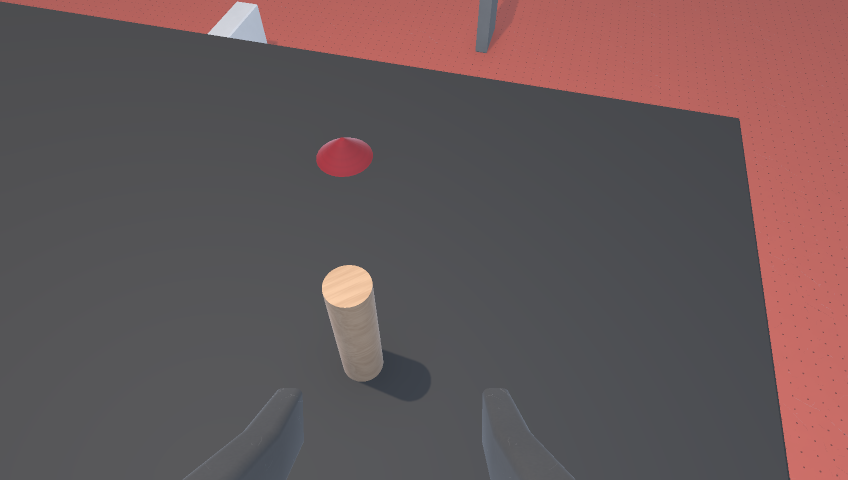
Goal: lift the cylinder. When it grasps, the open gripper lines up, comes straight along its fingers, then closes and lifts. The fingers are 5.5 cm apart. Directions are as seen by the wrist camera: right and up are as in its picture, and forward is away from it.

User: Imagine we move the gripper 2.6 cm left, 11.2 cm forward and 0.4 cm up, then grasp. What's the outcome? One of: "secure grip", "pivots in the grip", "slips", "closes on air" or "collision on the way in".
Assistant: secure grip

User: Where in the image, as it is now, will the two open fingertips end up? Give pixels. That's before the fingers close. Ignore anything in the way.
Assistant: [301, 337] and [408, 337]
